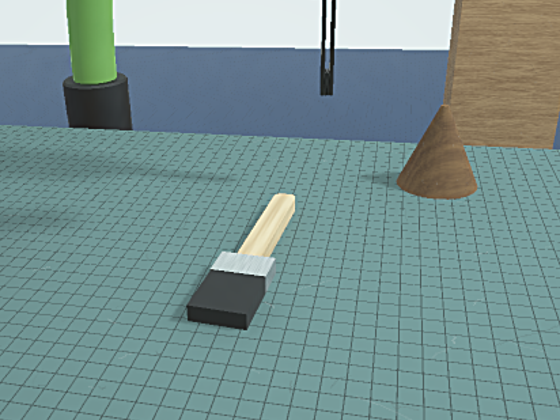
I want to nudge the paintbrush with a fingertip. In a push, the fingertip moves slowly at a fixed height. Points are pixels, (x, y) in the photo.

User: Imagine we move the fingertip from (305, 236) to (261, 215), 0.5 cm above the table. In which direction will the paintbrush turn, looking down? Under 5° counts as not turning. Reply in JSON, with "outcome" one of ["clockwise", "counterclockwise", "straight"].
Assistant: {"outcome": "counterclockwise"}
